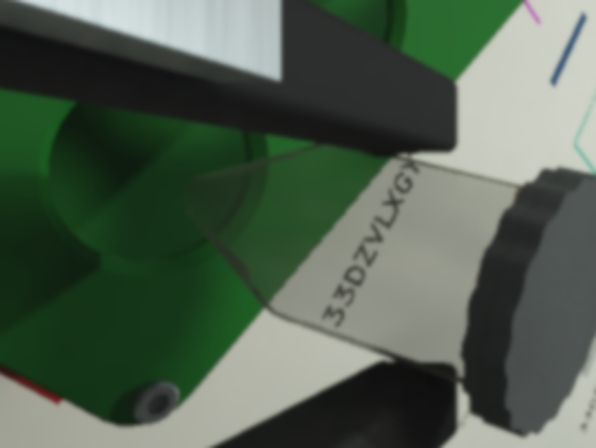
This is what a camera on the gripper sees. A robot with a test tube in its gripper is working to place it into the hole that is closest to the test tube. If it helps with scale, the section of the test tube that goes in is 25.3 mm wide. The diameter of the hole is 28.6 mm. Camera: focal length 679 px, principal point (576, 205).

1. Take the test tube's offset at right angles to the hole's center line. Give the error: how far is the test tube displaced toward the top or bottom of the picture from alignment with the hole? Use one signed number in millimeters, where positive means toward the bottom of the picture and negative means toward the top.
+2.2 mm

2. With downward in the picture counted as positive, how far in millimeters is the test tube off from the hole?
+2.2 mm

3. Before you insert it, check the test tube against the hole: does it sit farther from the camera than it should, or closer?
Farther

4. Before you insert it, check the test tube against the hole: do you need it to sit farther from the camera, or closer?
Closer

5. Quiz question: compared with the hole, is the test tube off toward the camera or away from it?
Away from it

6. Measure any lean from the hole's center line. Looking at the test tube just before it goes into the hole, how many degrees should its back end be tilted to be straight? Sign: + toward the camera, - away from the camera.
+10°

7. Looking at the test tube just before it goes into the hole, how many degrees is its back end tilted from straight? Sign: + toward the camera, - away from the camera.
-10°

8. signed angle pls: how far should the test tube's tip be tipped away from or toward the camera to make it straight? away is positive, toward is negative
+10°
